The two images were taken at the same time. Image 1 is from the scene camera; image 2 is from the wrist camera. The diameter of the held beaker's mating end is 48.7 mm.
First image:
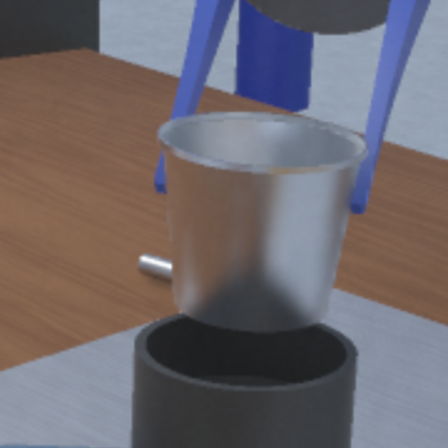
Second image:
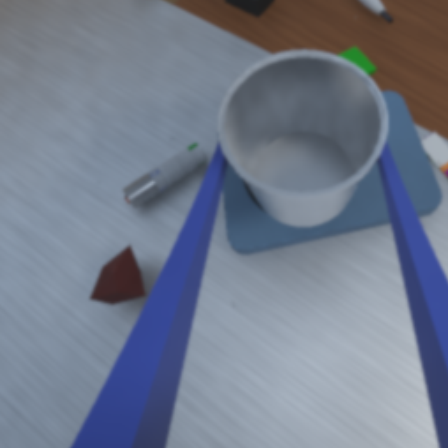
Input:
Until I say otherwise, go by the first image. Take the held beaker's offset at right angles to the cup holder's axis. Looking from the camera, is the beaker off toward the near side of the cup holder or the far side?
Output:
Far side
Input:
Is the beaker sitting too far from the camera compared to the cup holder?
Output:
Yes
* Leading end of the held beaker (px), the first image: (251, 303)
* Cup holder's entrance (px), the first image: (245, 347)
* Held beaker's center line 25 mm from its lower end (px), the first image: (256, 228)
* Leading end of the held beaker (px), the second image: (303, 175)
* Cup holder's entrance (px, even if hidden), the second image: (295, 121)
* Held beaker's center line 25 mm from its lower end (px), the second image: (303, 150)
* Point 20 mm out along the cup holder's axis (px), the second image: (295, 100)
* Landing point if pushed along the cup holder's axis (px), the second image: (303, 177)
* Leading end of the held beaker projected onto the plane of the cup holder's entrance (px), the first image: (250, 310)
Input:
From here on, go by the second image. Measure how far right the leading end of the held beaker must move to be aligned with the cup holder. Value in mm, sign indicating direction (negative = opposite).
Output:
-4
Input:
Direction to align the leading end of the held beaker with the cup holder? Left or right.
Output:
Left
